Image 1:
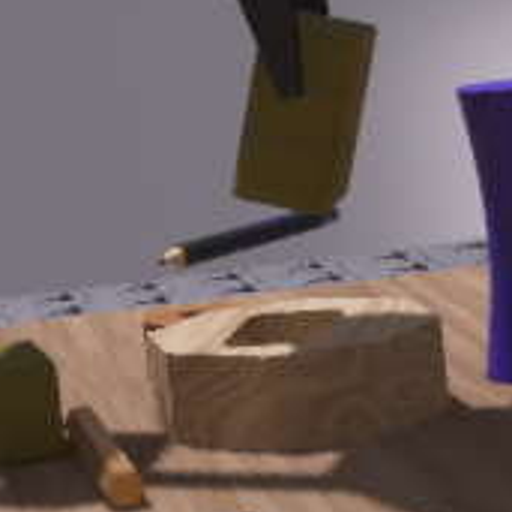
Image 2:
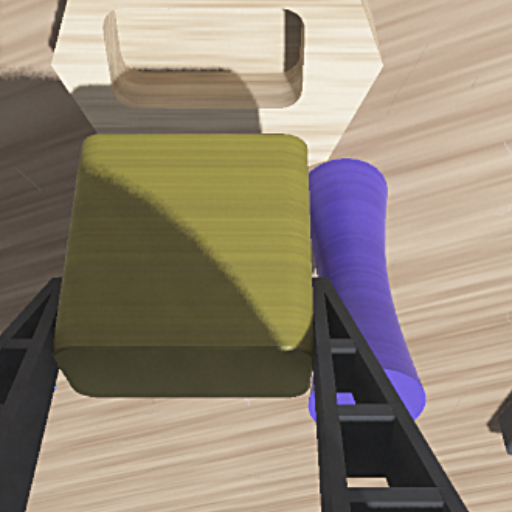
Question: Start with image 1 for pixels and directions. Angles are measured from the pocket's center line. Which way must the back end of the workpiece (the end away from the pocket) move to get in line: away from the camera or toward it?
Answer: Away from the camera
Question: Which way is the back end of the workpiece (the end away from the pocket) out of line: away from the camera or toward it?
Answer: Toward it
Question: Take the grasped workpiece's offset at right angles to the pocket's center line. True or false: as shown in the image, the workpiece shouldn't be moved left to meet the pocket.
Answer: False
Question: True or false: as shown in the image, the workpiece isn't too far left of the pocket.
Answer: True
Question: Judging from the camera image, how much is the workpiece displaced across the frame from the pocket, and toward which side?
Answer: 5.1 mm toward the right
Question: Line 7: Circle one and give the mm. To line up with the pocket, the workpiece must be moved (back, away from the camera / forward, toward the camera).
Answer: Back, away from the camera, 1.0 mm
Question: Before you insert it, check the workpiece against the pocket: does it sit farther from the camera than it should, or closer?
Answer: Closer
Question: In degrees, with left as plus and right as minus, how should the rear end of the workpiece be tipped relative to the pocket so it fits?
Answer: +16°
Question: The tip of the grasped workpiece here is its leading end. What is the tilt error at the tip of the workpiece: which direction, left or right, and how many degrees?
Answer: Left, 16°
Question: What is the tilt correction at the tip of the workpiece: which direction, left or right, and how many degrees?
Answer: Right, 16°
